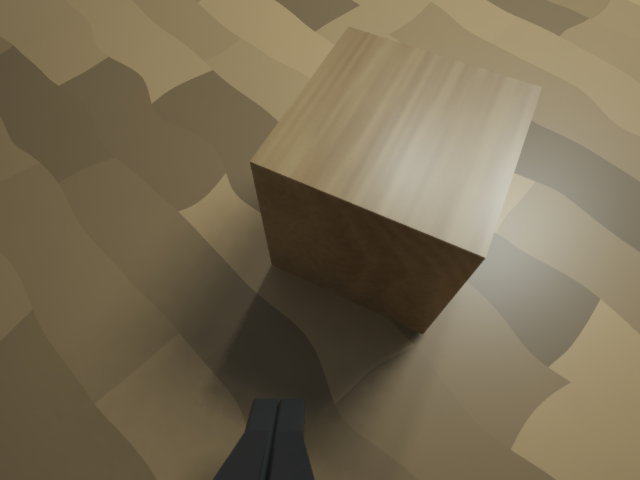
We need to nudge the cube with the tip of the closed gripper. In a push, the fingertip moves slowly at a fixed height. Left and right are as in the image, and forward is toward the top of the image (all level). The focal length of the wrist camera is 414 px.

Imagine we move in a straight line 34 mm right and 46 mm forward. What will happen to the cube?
It slides, and turns counterclockwise by about 10° (seen from above).
